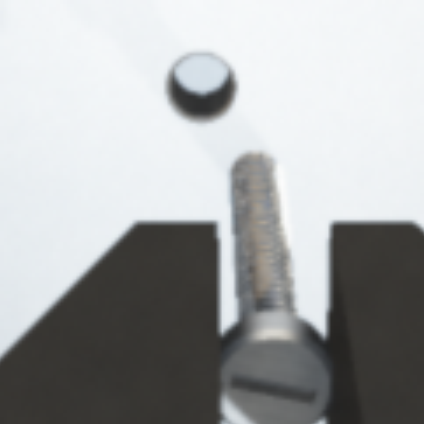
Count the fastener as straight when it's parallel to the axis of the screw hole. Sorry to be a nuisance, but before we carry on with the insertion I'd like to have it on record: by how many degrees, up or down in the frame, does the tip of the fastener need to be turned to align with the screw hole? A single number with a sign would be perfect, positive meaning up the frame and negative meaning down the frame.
-15.1°
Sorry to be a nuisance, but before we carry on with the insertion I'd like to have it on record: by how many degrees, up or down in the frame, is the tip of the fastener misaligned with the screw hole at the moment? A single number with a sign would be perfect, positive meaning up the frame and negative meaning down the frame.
+15.1°
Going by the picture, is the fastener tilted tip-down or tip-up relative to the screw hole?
tip-up
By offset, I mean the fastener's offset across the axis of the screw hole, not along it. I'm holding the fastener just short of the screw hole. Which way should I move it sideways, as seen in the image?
Left.
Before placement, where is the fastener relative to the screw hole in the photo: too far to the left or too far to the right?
It's too far to the right.
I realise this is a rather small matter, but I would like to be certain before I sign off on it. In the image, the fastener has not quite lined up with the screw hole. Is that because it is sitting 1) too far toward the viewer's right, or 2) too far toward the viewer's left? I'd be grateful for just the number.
1
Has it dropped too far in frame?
Yes
